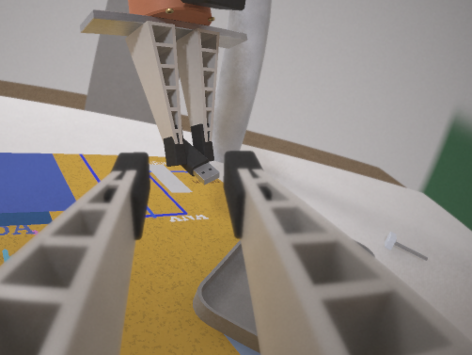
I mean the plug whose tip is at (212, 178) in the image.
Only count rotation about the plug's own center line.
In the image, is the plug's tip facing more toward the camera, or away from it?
toward
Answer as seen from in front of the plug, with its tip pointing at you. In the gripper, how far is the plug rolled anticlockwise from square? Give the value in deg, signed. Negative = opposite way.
+20
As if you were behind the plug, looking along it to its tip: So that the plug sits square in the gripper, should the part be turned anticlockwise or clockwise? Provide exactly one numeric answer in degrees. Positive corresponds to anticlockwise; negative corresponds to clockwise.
+20
